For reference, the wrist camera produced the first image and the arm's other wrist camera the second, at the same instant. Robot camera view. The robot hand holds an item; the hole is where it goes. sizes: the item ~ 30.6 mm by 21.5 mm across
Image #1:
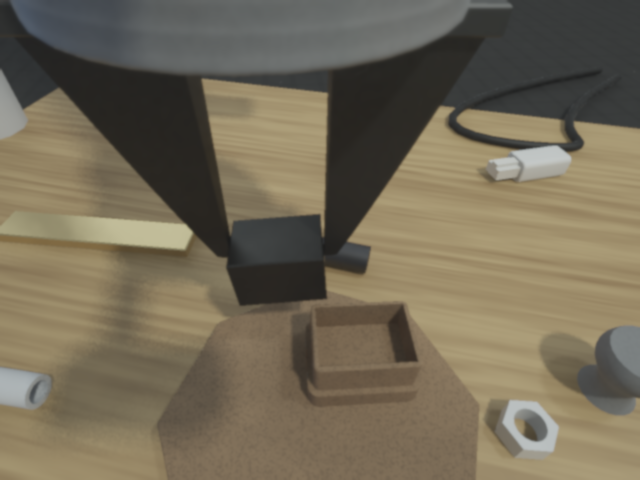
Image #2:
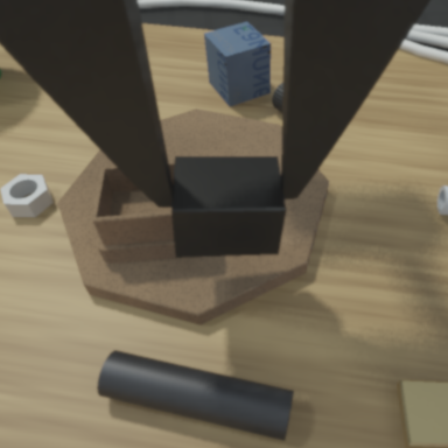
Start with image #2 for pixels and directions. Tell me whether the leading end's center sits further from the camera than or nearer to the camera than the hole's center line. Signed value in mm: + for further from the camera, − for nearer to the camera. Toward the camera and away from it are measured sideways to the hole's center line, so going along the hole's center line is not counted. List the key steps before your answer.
Image #2: leading end at (226, 228), hole at (147, 188)
Image #1: leading end at (284, 279), hole at (363, 333)
Let g be the gap along the axis, d the offset away from image #2's camera, and s the offset to the right in image #2
s ≈ 22.6 mm
In image #2 it looks -18.6 mm out along the axis: 0.7 g + 0.71 d - 0.07 s = -18.6
In image #1 it looks 12.9 mm out along the axis: 0.54 g - 0.76 d - 0.37 s = 12.9
Solving: g = 2.4 mm, d = -26.3 mm
=> -26.3

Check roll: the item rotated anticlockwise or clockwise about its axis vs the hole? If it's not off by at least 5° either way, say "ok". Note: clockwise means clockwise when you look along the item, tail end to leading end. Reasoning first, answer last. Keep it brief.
Across its leading end, its midline runs from (178, 229) to (273, 227)
Matched to the hole, that would run from (178, 230) to (273, 227)
So it's rolled about 1° clockwise
=> ok

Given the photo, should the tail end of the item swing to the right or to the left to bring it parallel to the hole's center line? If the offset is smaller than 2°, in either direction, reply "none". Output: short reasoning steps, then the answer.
Leading end at (226, 228)
20 mm back along its center line: (228, 184)
If it were straight, that would be at (222, 185)
The difference has a component of 6.0 px to the right
At about 3.53 px/mm, that's 6.0 / 3.53 = 1.7 mm
Its tail end leans asin(1.7 / 20) = 5° that way, so its leading end points to the left
=> left
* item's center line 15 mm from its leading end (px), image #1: (278, 251)
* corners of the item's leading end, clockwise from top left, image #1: (246, 261), (322, 255), (326, 299), (241, 305)
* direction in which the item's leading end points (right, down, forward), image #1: [0.07, 0.70, 0.71]
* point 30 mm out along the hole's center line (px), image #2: (128, 120)
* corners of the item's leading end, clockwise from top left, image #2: (180, 205), (270, 203), (276, 254), (177, 257)
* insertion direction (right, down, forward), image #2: [-0.02, 0.68, 0.73]
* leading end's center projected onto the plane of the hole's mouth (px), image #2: (227, 233)
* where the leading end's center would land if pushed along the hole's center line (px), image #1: (284, 283)

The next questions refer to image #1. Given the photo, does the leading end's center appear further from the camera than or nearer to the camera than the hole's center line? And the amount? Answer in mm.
19.7 mm further

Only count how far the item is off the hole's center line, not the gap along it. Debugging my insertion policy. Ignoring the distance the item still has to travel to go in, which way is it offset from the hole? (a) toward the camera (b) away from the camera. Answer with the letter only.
b
